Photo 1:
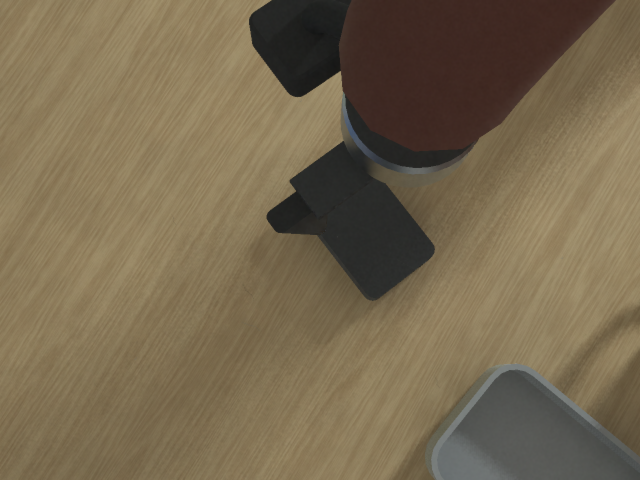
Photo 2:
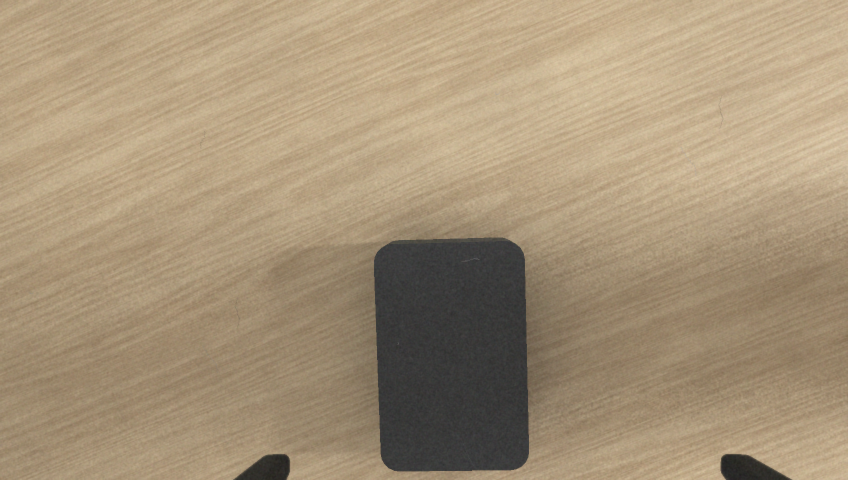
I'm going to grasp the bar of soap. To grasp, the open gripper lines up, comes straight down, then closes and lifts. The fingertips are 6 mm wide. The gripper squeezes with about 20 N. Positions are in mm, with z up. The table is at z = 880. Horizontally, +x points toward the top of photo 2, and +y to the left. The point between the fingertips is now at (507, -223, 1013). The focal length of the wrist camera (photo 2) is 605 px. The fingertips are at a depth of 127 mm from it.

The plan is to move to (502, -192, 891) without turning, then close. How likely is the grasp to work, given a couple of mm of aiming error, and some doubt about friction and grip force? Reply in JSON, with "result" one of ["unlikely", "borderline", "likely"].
{"result": "unlikely"}
